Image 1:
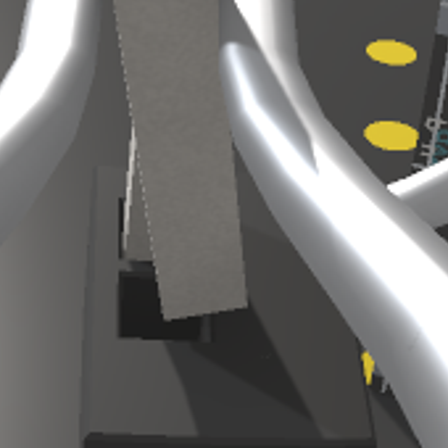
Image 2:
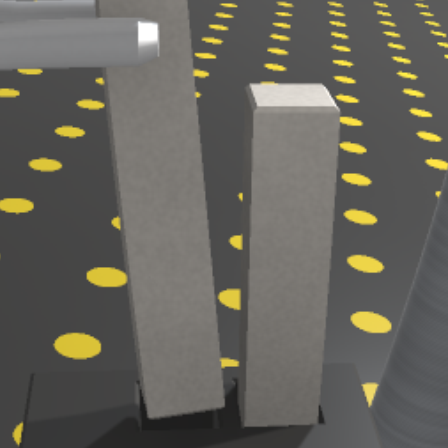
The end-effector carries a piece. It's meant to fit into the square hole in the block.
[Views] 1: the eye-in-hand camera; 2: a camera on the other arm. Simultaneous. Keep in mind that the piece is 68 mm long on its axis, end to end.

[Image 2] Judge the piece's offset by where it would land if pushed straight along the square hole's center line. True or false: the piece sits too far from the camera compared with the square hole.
False

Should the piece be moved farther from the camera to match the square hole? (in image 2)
Yes

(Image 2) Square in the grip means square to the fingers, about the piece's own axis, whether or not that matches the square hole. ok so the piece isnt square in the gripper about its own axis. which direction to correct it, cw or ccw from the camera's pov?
cw

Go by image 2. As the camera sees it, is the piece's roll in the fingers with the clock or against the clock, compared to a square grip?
against the clock

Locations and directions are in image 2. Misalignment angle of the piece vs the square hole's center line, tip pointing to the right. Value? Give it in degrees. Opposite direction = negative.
5

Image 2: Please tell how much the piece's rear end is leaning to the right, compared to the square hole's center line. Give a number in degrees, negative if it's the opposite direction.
-5

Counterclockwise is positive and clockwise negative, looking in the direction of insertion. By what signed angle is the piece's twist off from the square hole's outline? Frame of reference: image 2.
+6°

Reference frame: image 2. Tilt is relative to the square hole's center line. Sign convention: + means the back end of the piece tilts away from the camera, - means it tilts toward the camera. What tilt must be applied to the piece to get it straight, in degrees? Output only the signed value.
-10

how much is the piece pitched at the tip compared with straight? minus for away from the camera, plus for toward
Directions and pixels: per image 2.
+10°
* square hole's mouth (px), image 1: (165, 305)
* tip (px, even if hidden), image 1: (200, 285)
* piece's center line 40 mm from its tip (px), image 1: (168, 39)
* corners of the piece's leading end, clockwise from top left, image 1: (158, 264), (230, 252), (242, 306), (168, 319)
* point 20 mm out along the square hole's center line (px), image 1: (179, 186)
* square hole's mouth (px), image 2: (177, 403)
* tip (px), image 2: (181, 399)
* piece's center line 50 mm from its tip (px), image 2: (140, 15)
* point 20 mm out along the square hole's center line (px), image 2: (175, 275)
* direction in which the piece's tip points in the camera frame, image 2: [0.08, 0.93, 0.37]
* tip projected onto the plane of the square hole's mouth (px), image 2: (182, 420)
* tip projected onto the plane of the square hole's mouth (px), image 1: (197, 304)
